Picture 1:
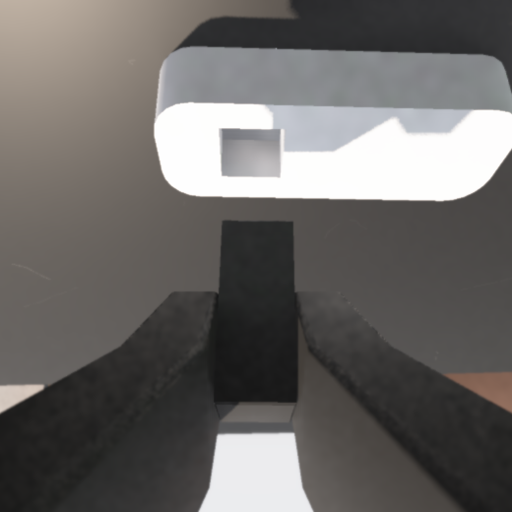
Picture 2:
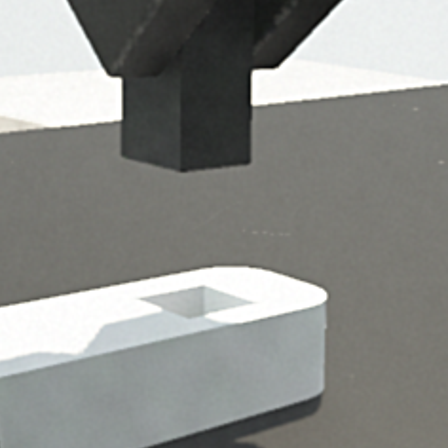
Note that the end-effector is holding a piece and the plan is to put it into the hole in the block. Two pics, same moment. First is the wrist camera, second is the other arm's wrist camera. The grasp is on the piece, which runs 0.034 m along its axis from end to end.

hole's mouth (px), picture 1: (251, 154)
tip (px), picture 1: (257, 240)
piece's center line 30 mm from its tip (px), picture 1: (255, 391)
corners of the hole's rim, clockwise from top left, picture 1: (218, 127), (286, 129), (280, 178), (221, 176)
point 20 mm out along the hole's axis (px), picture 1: (251, 236)
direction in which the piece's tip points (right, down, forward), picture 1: [0.01, -0.93, 0.36]
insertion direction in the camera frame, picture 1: [0.00, -0.94, 0.35]
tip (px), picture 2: (186, 162)
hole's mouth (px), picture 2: (196, 300)
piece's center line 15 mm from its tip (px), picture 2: (187, 53)
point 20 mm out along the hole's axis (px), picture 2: (195, 164)
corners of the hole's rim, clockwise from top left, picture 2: (132, 298), (203, 283), (260, 303), (189, 319)
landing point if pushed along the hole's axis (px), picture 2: (187, 301)
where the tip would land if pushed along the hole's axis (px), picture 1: (257, 157)
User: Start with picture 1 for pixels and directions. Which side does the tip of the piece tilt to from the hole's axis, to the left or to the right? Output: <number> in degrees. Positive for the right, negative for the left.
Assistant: 1
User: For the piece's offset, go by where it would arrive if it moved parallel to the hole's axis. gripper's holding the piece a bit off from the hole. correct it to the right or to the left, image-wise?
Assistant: to the left
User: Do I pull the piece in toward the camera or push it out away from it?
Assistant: Pull it in toward the camera, 1 mm.
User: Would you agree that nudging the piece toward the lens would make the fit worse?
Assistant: No
